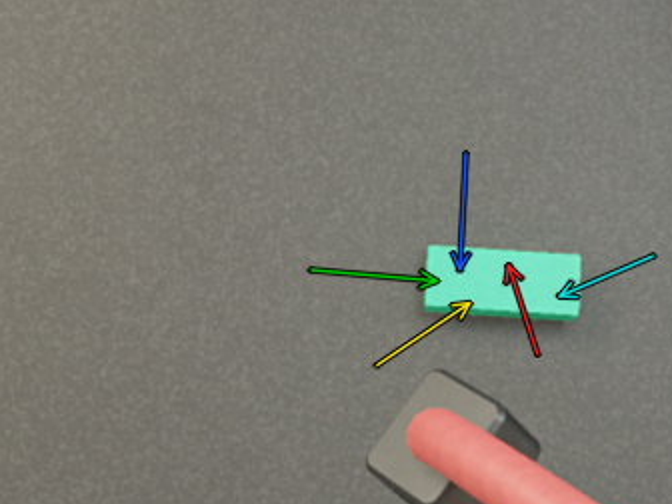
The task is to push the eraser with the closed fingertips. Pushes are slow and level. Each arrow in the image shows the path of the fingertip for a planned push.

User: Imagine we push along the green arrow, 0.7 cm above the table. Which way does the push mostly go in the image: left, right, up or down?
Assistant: right

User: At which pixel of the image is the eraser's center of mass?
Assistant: (501, 283)

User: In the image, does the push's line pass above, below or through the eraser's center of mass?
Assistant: Through it

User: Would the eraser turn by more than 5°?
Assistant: No
